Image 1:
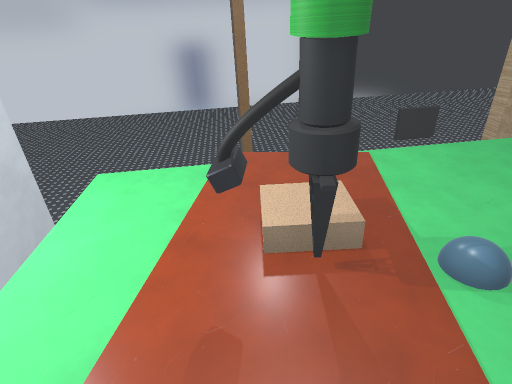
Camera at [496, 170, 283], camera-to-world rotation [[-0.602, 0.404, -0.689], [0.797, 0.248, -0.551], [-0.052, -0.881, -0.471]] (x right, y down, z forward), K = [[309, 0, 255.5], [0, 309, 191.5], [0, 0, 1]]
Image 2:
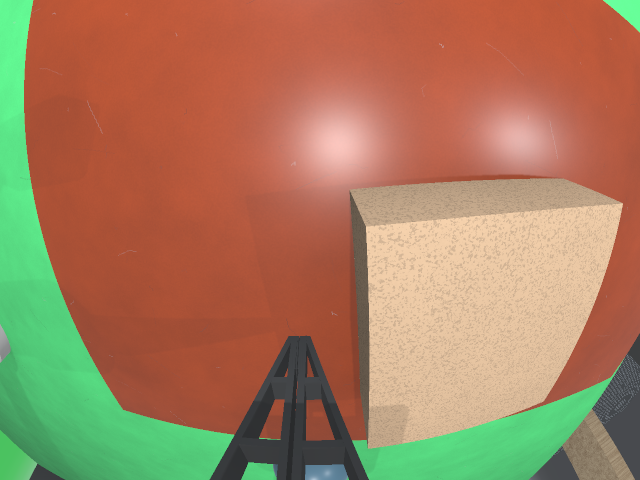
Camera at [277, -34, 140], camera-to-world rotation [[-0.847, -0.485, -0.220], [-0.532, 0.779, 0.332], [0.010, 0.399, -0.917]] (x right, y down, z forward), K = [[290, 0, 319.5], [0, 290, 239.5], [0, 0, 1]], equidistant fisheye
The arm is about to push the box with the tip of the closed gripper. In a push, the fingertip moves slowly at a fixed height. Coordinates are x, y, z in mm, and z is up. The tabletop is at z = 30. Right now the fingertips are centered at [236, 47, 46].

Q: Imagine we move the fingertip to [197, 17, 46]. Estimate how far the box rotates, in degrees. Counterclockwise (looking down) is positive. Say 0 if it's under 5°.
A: 0

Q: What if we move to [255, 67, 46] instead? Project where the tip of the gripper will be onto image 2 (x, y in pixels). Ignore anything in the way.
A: [242, 350]

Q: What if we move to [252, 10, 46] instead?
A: [312, 262]
